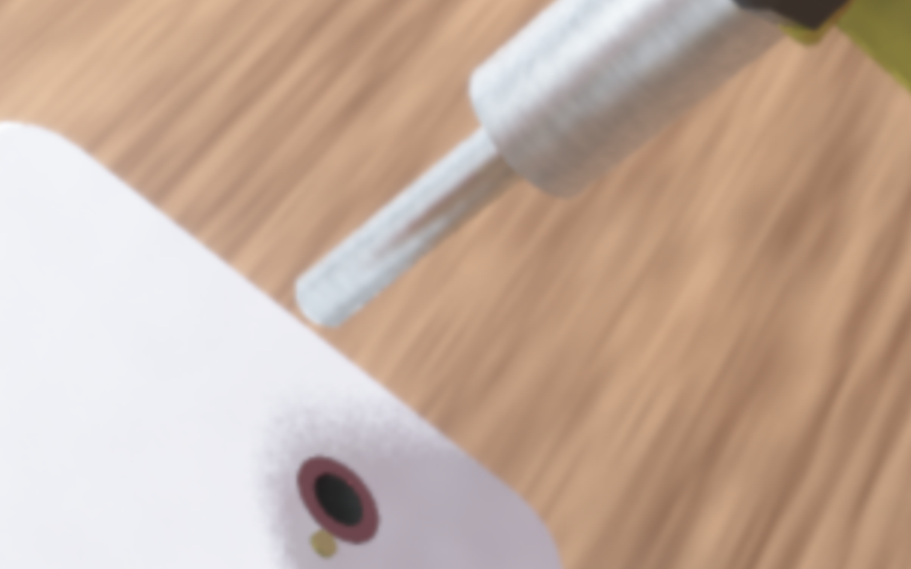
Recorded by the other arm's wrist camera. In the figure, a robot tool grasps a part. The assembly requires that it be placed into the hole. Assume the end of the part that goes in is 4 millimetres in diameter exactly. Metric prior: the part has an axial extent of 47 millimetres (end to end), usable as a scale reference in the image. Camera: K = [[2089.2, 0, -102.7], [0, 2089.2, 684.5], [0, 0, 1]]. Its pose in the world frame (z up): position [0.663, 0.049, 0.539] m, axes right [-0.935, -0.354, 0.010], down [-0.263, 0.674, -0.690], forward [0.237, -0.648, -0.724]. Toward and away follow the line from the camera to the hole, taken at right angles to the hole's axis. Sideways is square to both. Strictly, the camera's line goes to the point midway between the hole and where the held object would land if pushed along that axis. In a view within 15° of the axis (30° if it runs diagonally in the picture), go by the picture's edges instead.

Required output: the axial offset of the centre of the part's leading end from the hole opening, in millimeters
10.4

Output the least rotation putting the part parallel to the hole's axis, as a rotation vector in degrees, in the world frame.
[-1, 4, -1]

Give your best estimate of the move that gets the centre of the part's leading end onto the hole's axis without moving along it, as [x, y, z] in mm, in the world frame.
[-9.5, 0.7, -5.6]

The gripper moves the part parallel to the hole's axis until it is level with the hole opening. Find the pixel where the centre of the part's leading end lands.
(215, 397)

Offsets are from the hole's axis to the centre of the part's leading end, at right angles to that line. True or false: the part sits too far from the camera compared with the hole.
False

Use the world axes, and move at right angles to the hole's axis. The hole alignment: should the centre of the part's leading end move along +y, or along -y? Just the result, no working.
+y

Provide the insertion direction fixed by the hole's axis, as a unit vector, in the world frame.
[0.51, 0.00, -0.86]

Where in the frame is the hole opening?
(338, 499)

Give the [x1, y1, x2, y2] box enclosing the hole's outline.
[313, 473, 363, 526]

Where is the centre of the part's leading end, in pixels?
(313, 305)

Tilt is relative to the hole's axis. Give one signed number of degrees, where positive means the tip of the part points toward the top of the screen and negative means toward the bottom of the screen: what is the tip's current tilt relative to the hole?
3.8

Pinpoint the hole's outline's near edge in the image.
(324, 513)

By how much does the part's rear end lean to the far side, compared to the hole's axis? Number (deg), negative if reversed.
2.3

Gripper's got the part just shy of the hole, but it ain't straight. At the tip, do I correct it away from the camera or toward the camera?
Away

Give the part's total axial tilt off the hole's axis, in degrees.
4.4
